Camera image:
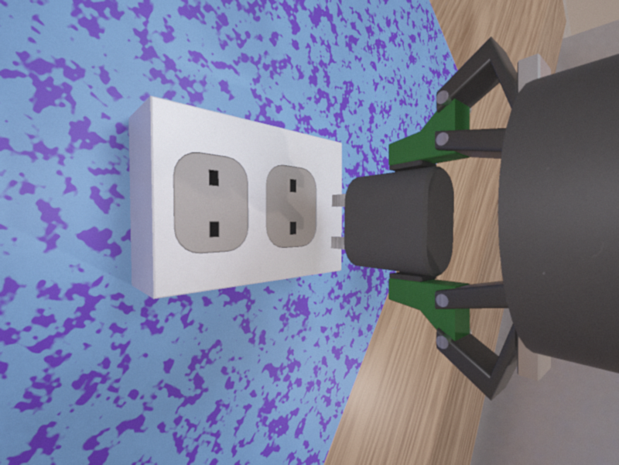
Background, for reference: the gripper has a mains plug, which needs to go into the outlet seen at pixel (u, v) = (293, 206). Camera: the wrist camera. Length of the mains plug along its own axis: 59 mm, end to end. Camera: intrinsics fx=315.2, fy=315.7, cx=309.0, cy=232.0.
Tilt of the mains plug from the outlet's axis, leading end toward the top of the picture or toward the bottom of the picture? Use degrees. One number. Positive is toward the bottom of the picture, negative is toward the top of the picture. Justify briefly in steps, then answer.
Leading end at (333, 221)
50 mm back along its center line: (420, 221)
If it were straight, that would be at (420, 221)
The difference has a component of 0.0 px toward the bottom of the picture
At about 2.4 px/mm, that's 0.0 / 2.4 = 0.0 mm
Its tail end leans asin(0.0 / 50) = 0° that way
Answer: 0

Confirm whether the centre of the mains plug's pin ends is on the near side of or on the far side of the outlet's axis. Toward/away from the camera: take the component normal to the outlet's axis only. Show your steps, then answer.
Leading end at (333, 221), outlet at (293, 206)
Gap along the axis ≈ 11.3 mm
Pushed straight in, it lands at (318, 221)
Its miss has a component of 25.4 px to the far side
Scale that way ≈ 1.39 px/mm
Offset = 25.4 / 1.39 = 18.3 mm
Answer: far side

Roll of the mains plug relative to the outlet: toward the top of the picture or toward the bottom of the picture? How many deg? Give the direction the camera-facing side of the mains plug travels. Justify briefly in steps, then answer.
Across its leading end, its midline runs from (332, 248) to (333, 195)
Matched to the outlet, that would run from (333, 248) to (333, 195)
So it's rolled about 1° toward the top of the picture
Answer: 1° up

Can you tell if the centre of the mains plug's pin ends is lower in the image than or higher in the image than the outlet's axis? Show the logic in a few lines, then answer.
Leading end at (333, 221), outlet at (293, 206)
Gap along the axis ≈ 11.3 mm
Pushed straight in, it lands at (318, 221)
Its miss has a component of 15.4 px toward the bottom of the picture
Scale that way ≈ 1.85 px/mm
Offset = 15.4 / 1.85 = 8.3 mm
Answer: lower
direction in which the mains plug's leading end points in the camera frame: [-0.67, -0.03, 0.74]
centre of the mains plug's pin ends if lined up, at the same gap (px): (307, 206)
